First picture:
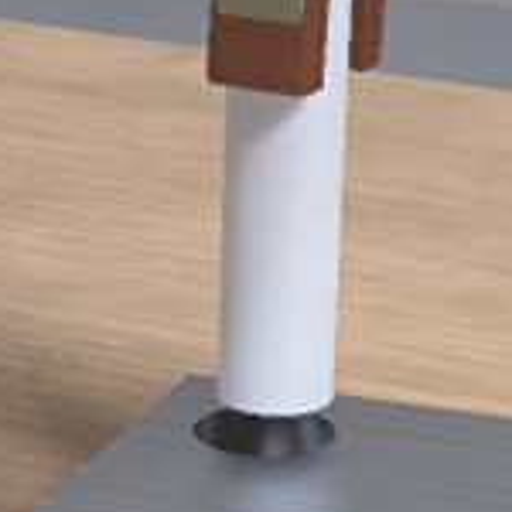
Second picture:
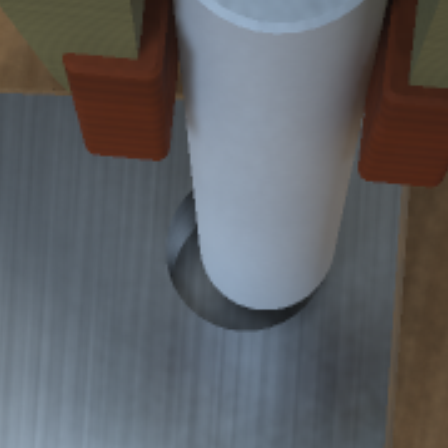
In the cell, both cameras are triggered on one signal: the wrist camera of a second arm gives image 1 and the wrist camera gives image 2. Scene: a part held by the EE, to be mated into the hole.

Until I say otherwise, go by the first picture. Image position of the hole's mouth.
[265, 430]

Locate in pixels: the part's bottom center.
[274, 394]

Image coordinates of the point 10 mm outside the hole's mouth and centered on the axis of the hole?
[267, 371]

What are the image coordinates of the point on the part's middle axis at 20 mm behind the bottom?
[279, 274]

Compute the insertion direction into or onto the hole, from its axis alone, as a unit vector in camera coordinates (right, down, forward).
[-0.08, 0.96, 0.28]

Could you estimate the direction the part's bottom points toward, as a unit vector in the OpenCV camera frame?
[-0.08, 0.96, 0.28]

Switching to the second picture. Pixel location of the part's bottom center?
[267, 242]

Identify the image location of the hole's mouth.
[247, 249]

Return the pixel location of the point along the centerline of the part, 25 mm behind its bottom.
[270, 175]

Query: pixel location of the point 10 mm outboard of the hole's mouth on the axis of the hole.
[247, 225]

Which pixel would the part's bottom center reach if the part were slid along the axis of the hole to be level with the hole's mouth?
[266, 253]

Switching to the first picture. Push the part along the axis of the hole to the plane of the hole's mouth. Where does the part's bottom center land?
[273, 425]

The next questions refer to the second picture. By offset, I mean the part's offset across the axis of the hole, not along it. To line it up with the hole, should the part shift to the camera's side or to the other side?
the other side

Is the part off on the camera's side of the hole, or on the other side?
the camera's side

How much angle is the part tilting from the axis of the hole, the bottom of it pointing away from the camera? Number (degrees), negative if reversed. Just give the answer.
0

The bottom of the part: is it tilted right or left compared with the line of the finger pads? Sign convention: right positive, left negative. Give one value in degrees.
2

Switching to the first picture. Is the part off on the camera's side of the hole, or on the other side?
the other side

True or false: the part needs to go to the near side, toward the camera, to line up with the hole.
True

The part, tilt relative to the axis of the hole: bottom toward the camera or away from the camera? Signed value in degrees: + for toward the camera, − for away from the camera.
0

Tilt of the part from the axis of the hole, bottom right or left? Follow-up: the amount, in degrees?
0°
